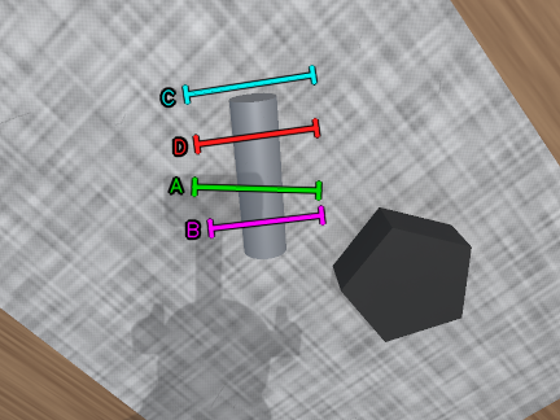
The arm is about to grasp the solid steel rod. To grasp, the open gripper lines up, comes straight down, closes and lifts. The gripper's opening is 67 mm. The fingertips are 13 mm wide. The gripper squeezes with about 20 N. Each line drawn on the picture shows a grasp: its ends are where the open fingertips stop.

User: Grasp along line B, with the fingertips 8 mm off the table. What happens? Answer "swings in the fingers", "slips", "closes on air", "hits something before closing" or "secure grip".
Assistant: secure grip
